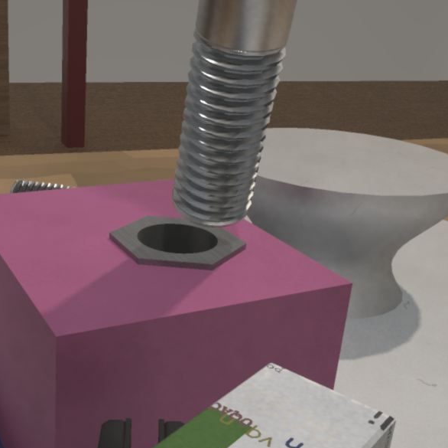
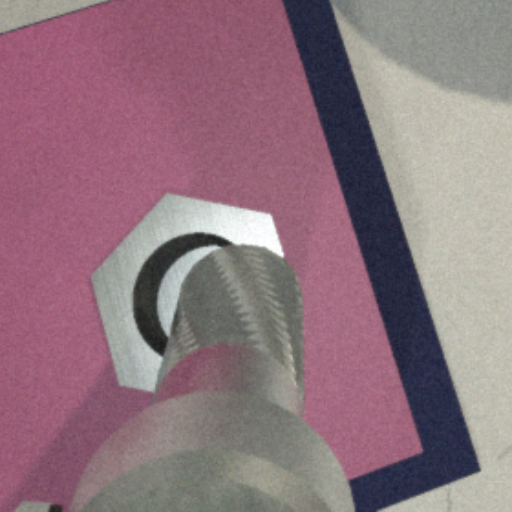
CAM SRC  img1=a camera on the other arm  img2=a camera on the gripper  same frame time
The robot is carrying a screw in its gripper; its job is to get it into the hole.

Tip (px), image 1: (209, 204)
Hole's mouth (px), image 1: (177, 237)
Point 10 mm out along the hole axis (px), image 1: (180, 200)
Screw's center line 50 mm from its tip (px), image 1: (245, 9)
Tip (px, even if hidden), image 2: (241, 303)
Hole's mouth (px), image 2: (196, 298)
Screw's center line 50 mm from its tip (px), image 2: (224, 434)
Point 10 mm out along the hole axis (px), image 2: (193, 297)
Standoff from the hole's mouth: 9.4 mm
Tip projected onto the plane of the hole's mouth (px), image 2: (242, 303)
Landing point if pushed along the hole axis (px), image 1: (206, 239)
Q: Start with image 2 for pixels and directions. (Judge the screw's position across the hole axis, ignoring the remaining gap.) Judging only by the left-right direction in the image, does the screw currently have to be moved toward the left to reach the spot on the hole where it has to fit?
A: Yes
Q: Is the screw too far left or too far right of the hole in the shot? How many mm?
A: Right, 7.4 mm
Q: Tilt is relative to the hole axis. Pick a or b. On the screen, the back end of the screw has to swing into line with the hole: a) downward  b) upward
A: b
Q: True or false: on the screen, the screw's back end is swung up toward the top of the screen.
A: False
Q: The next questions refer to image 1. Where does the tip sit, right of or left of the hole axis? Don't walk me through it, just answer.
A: Right
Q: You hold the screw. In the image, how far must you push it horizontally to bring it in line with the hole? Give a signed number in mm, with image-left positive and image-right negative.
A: +7.5 mm
